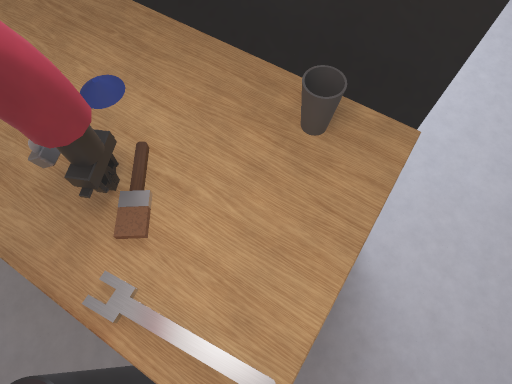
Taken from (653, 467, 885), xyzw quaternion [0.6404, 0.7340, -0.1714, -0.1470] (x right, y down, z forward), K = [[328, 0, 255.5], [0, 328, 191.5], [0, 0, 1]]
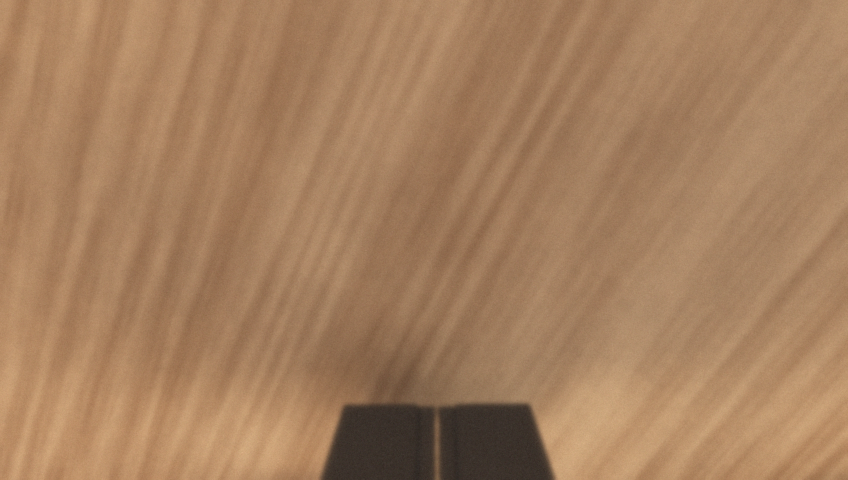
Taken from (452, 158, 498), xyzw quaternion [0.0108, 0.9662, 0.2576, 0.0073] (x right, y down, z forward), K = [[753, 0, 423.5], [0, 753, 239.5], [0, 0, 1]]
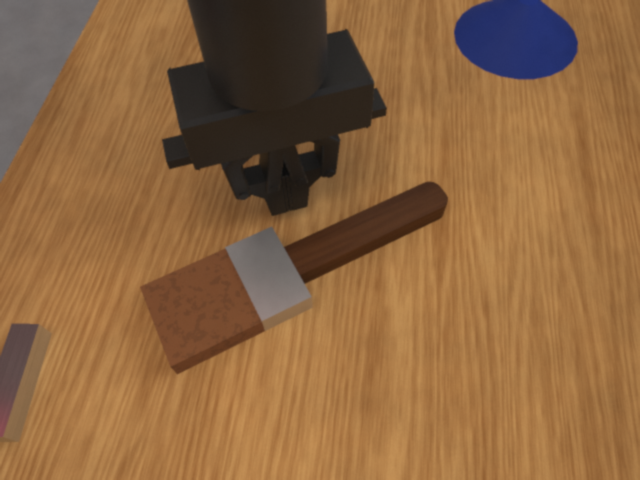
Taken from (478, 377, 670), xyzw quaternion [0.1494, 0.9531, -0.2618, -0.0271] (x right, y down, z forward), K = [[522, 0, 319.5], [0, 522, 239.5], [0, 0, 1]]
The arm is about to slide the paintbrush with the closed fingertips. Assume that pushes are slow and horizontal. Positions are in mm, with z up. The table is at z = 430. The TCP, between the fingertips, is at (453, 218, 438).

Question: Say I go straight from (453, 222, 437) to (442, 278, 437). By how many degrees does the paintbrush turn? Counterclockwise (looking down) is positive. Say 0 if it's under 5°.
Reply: -33
